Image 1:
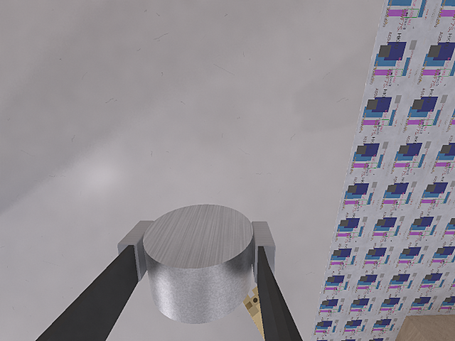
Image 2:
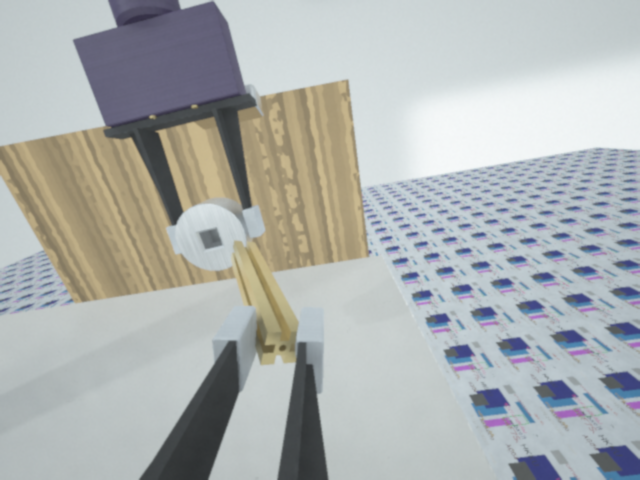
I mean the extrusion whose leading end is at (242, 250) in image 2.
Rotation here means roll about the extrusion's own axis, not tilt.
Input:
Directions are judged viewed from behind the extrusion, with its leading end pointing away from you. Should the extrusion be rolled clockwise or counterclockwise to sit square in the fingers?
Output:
counterclockwise
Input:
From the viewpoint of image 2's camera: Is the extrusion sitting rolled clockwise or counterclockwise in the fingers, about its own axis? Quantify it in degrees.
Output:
clockwise, 14 degrees
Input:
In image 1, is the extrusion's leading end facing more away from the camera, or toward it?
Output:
toward
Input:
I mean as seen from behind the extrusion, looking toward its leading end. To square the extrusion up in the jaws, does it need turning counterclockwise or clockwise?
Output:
counterclockwise
